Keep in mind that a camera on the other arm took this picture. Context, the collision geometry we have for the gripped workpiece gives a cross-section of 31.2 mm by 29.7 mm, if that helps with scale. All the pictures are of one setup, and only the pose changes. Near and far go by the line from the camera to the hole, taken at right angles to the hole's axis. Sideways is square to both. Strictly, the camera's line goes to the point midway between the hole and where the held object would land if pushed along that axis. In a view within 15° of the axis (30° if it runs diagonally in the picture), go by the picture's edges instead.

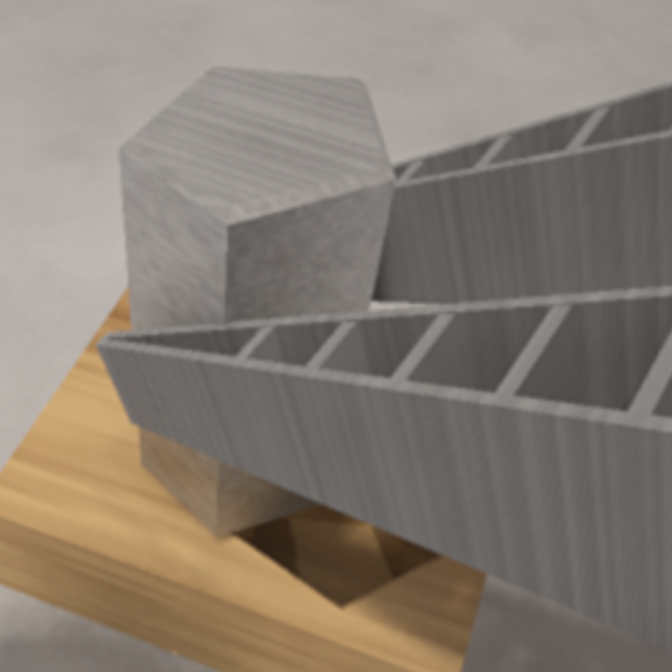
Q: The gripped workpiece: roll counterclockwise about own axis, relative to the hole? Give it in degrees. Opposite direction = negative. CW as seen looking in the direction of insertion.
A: -11

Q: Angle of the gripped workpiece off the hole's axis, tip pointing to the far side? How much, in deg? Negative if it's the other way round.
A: +1

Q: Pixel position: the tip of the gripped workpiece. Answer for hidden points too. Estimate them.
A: (240, 464)

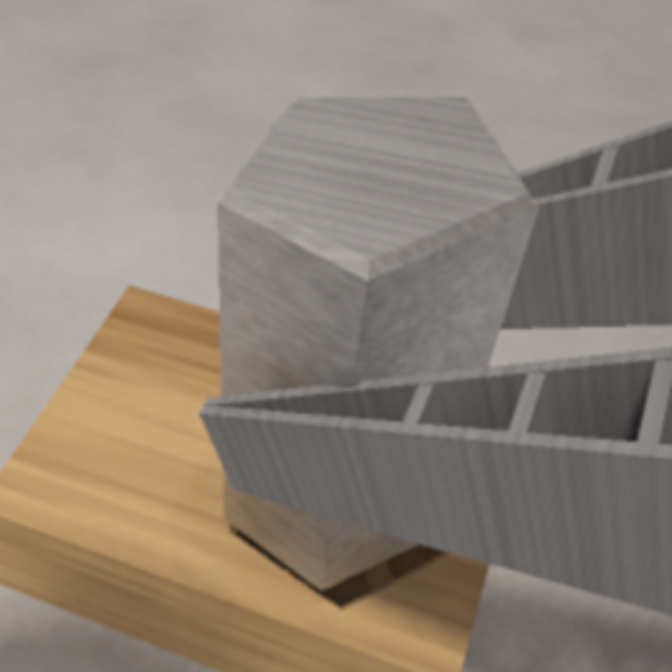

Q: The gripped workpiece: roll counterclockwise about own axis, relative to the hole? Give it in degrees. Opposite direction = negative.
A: -5

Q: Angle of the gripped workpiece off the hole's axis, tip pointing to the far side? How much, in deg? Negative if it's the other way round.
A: +3

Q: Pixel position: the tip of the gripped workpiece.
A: (328, 505)

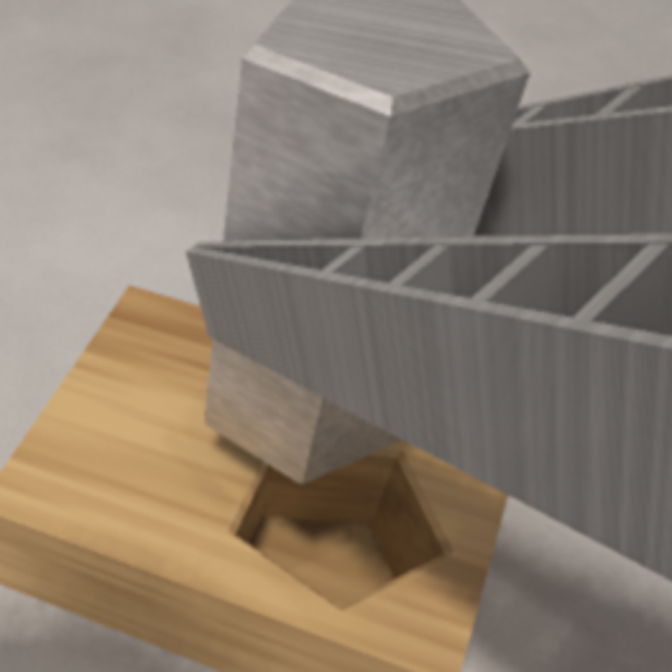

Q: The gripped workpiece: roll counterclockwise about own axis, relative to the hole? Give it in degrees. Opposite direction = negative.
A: -1

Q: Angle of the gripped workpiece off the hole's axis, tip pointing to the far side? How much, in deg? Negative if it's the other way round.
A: -3

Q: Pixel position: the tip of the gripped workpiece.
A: (300, 415)

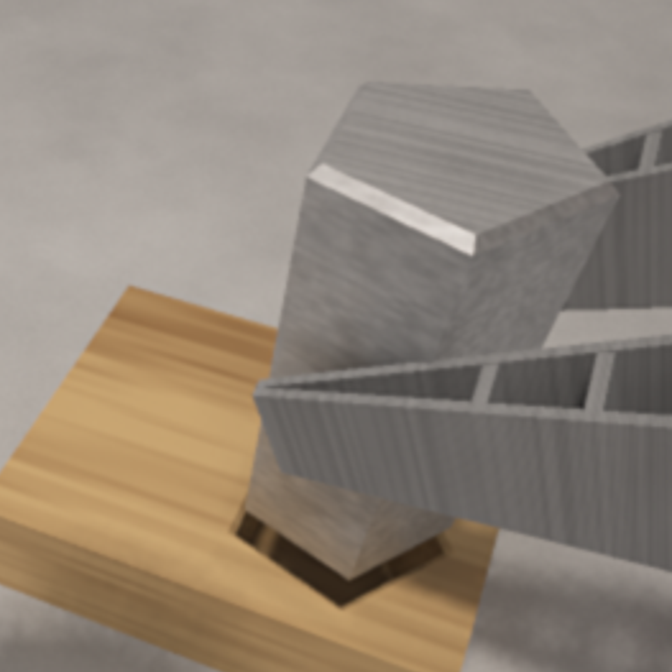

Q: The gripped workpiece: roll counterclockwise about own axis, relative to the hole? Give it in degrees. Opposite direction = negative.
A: 0

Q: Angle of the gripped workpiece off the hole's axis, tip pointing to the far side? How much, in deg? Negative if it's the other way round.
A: 0

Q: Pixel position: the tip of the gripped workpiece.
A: (344, 497)

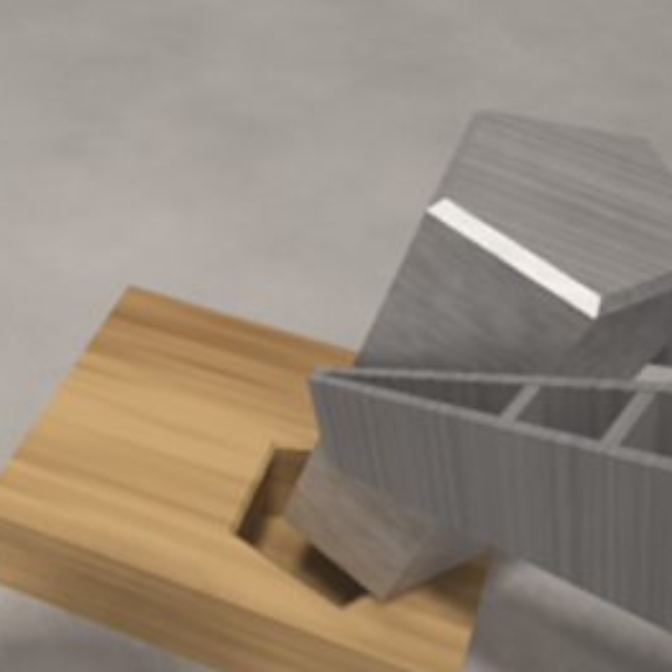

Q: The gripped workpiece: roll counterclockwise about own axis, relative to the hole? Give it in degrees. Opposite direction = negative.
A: -2

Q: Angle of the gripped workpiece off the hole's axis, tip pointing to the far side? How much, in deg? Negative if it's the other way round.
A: +1

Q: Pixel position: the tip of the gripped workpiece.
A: (378, 513)

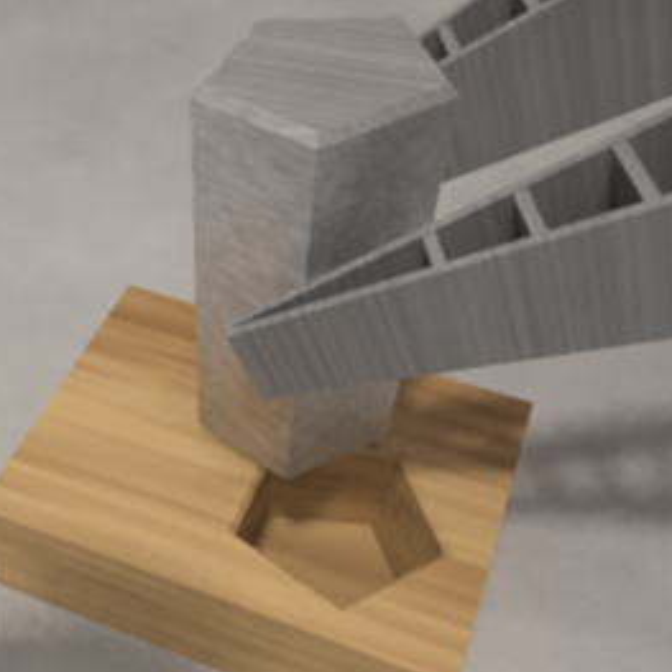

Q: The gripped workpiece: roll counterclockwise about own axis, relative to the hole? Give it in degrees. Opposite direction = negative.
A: -3

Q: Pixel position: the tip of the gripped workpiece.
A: (292, 413)

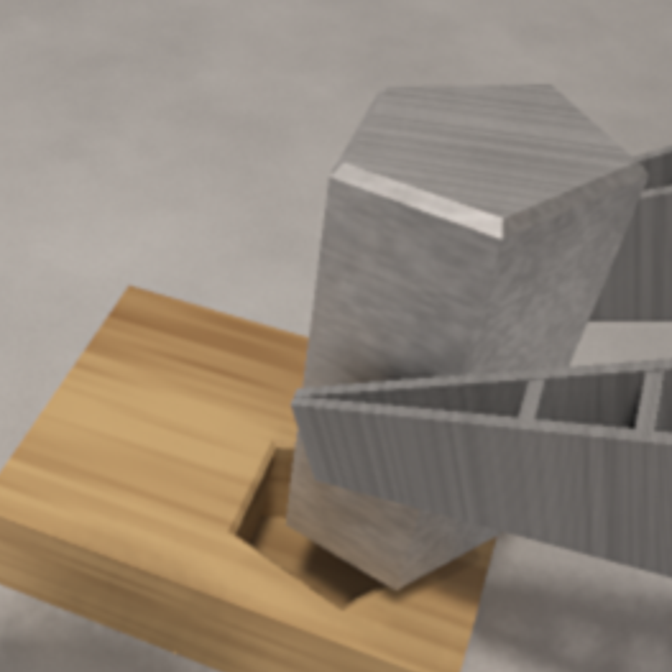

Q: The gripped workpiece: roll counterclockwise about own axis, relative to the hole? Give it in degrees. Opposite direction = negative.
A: 0

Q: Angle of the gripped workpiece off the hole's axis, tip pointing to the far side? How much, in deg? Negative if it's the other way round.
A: -2

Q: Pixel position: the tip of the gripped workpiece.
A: (386, 509)

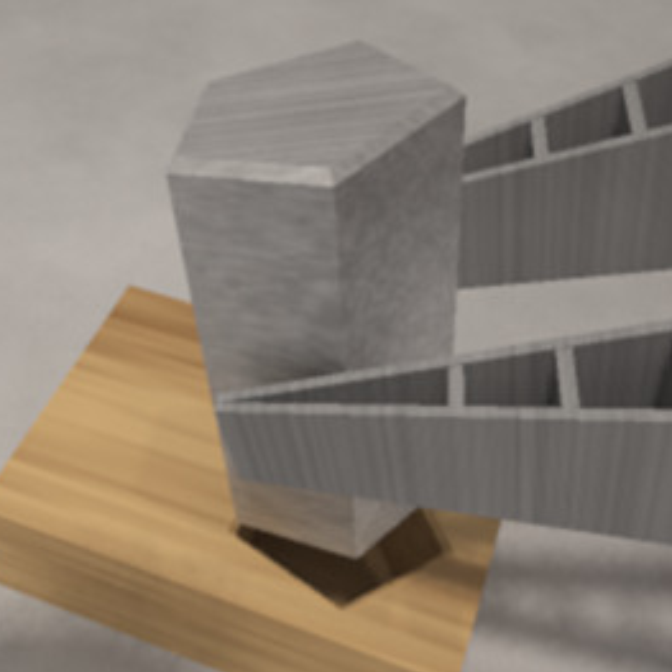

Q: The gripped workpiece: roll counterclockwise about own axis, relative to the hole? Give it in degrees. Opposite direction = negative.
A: +10

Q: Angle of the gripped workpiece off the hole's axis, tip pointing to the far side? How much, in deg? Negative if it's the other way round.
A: -1

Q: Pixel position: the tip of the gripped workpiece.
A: (333, 484)
